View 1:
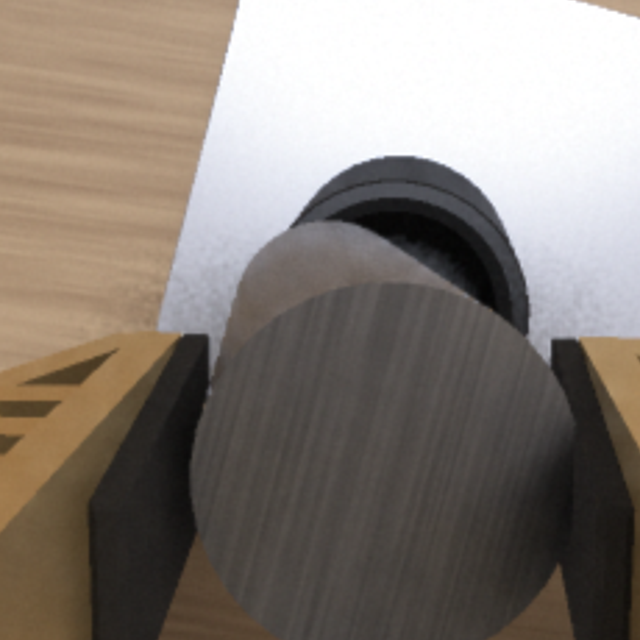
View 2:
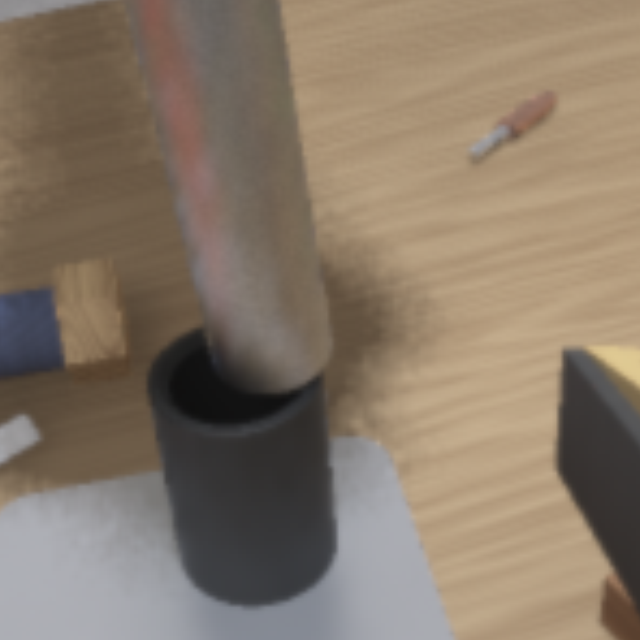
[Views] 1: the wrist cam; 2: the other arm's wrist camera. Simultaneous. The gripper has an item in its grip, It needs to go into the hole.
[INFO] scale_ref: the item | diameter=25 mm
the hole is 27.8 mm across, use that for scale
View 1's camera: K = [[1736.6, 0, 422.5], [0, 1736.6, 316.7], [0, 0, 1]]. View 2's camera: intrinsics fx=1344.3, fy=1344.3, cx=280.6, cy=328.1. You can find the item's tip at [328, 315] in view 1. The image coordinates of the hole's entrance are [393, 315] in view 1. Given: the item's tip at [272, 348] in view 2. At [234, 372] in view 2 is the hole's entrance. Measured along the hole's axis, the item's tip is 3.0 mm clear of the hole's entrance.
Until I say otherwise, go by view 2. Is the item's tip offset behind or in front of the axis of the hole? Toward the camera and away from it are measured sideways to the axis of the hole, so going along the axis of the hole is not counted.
Behind
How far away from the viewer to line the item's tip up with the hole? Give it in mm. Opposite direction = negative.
-2
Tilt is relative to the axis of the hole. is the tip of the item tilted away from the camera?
yes
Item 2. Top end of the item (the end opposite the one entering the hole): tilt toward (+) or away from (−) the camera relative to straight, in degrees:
5°
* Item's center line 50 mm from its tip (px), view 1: [343, 356]
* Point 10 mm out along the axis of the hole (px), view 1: [392, 327]
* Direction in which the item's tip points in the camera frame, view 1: [-0.09, -0.09, 0.99]
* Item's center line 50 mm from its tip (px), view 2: [233, 155]
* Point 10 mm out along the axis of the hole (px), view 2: [229, 335]
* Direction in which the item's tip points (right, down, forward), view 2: [0.13, 0.71, 0.70]
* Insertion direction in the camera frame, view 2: [0.08, 0.78, 0.63]
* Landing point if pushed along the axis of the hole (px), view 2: [273, 359]
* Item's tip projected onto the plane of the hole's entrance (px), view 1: [329, 311]
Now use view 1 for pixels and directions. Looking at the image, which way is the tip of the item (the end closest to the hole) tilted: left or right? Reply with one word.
left
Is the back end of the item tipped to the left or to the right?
right
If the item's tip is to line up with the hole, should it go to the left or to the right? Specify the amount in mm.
Right, 9 mm
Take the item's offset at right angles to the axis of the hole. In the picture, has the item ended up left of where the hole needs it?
Yes
